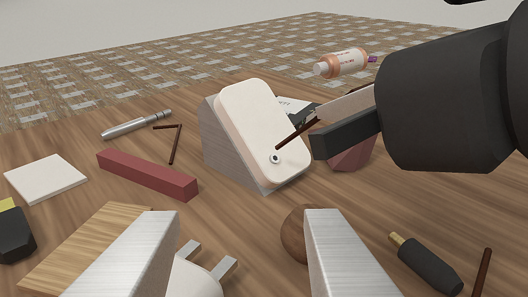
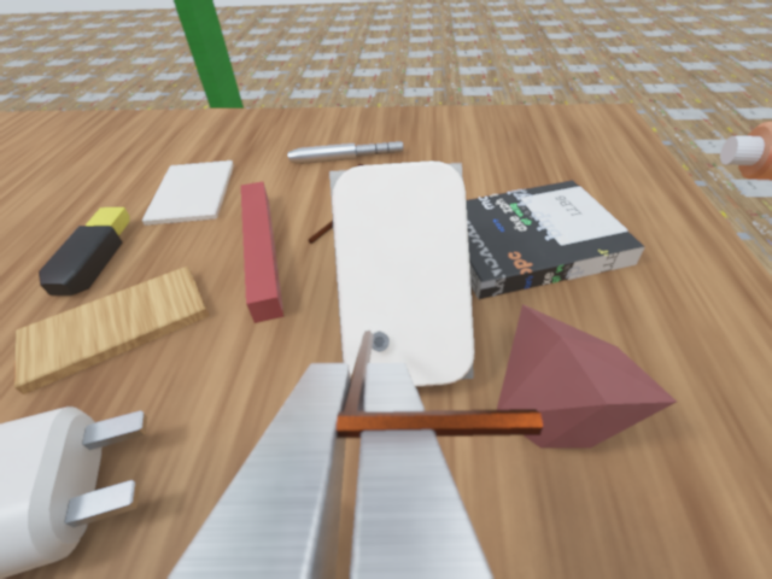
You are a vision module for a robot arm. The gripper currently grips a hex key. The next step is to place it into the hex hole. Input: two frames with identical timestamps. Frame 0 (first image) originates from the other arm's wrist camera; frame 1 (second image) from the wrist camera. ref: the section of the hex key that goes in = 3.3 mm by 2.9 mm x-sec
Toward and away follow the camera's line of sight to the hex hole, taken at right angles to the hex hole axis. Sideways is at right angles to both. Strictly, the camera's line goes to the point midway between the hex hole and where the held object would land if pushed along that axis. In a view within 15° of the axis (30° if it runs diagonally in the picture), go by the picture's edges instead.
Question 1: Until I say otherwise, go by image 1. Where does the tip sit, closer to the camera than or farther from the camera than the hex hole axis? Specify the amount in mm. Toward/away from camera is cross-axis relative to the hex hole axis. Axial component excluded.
Closer, 3 mm
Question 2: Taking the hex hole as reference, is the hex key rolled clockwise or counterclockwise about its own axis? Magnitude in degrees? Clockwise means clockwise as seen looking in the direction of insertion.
Can't tell exactly from this view: somewhere between 20.0° clockwise and 8.0° counterclockwise. I'd look again from closer, or from another side.
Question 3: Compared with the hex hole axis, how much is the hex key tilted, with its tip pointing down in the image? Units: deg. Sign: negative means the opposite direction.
-0.8
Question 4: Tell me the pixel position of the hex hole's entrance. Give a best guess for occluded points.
x=275, y=158
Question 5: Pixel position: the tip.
x=276, y=148
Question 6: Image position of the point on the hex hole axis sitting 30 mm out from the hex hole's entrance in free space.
x=301, y=139
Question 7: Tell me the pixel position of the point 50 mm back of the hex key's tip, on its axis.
x=327, y=111
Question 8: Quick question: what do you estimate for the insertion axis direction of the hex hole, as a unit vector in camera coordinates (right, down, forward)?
[-0.48, 0.39, 0.79]
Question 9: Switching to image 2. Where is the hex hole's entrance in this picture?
x=379, y=341
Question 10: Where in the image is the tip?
x=367, y=334
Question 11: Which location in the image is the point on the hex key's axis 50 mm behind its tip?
x=358, y=381
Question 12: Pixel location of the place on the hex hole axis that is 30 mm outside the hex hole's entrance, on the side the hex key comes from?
x=378, y=362
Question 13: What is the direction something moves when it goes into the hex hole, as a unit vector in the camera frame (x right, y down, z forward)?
[-0.01, -0.04, 1.00]
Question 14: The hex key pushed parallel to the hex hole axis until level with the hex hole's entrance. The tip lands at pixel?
x=369, y=329
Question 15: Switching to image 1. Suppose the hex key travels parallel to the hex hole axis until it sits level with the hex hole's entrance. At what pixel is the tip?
x=268, y=154
